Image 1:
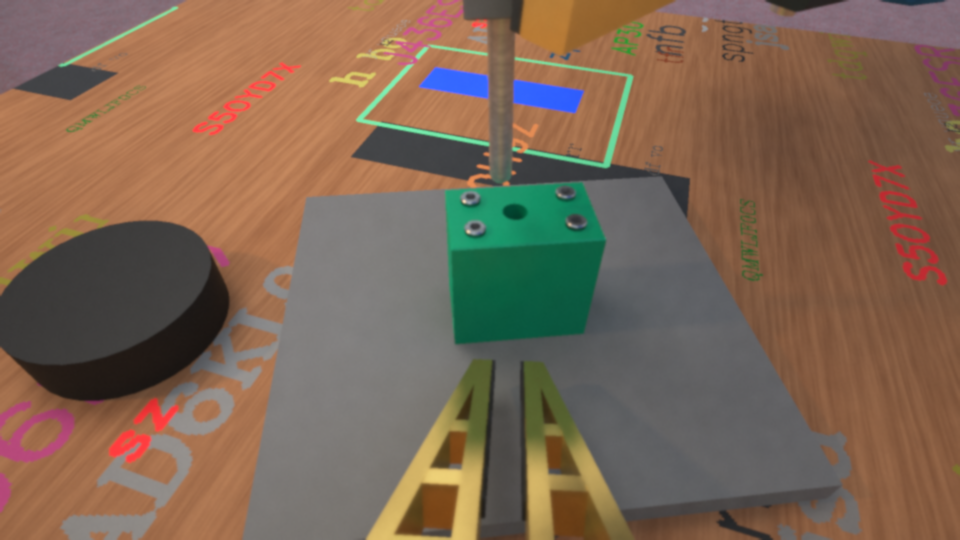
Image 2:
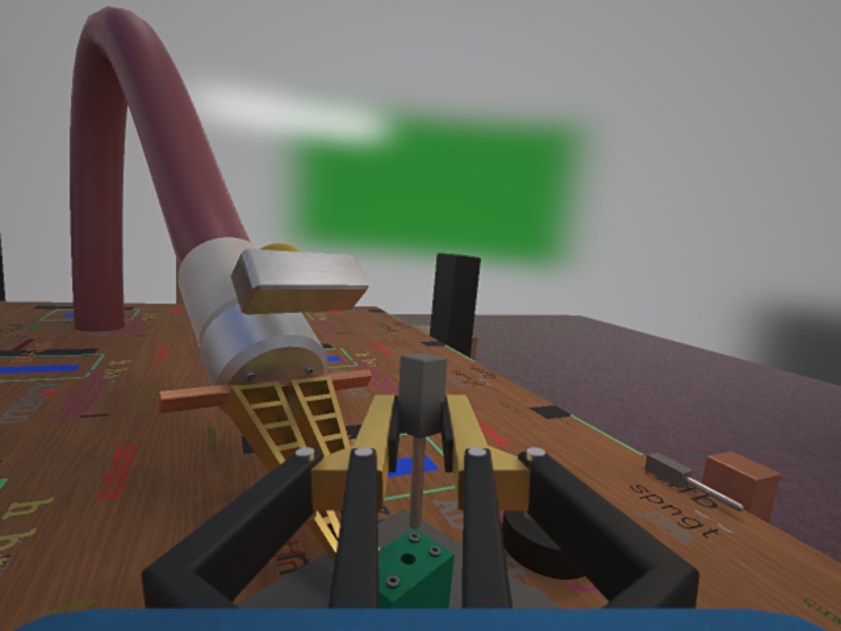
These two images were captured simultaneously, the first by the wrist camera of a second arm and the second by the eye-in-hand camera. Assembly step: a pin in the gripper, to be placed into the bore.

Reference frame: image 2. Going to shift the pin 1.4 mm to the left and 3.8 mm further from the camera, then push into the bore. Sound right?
No. That move goes the wrong way. Tilt the pin's top 2° to the right and 5° nearer to the camera, pivoting on its leading end. Shift the pin 1.4 mm to the left and 3.8 mm nearer to the camera. Then push it straight in.
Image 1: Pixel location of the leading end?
(500, 180)
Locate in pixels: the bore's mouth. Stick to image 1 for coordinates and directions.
(515, 211)
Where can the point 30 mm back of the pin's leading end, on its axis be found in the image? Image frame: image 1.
(501, 40)
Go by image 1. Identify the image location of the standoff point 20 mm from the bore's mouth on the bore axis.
(521, 131)
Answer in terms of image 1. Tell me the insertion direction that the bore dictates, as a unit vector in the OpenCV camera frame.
[-0.01, 0.70, 0.71]
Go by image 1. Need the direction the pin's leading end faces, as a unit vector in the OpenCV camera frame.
[0.03, 0.63, 0.78]
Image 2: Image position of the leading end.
(414, 528)
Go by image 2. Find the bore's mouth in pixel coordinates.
(408, 558)
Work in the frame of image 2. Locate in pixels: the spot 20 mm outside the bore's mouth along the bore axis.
(412, 508)
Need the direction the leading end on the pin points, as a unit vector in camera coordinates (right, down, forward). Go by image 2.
[-0.05, 1.00, 0.08]
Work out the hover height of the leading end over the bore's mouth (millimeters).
9.7 mm
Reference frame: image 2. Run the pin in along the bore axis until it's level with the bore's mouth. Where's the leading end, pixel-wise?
(412, 552)
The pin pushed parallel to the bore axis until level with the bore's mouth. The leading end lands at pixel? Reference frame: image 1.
(499, 216)
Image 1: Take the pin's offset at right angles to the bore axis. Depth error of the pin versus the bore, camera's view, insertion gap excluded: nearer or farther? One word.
nearer
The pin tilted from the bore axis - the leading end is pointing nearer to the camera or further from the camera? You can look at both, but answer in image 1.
Further
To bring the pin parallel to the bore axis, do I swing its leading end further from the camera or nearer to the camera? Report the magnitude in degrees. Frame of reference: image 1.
Nearer, 6°
